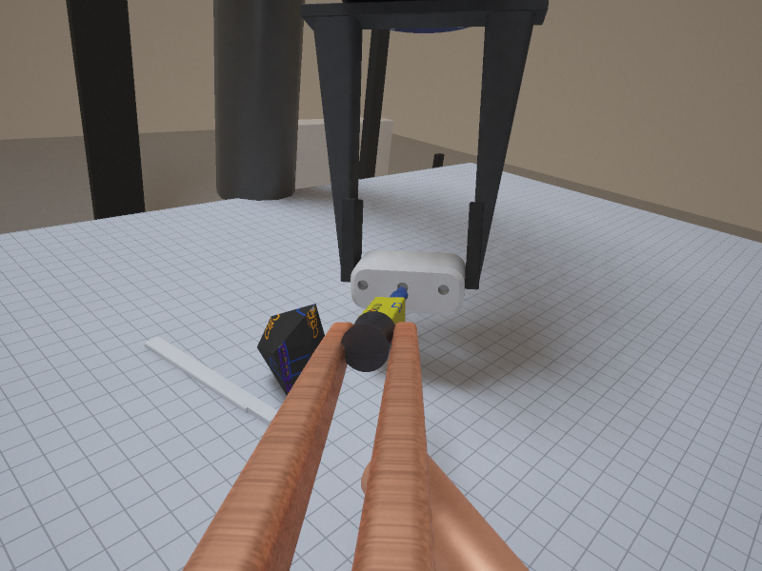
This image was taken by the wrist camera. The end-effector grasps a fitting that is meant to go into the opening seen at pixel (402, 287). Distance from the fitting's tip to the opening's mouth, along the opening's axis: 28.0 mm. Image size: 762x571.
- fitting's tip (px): [401, 292]
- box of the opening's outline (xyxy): [397, 282, 407, 292]
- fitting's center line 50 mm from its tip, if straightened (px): [379, 347]

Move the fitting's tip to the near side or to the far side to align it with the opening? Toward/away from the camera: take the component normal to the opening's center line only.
far side

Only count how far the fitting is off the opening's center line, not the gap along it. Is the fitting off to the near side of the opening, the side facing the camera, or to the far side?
near

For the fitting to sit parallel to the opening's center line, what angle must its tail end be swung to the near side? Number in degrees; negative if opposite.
-9

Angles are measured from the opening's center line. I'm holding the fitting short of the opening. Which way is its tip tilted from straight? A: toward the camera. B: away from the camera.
B
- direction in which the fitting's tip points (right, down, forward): [0.17, -0.18, 0.97]
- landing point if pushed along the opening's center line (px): [410, 270]
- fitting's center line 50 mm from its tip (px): [381, 323]
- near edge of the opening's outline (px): [404, 282]
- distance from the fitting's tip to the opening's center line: 0.90 cm
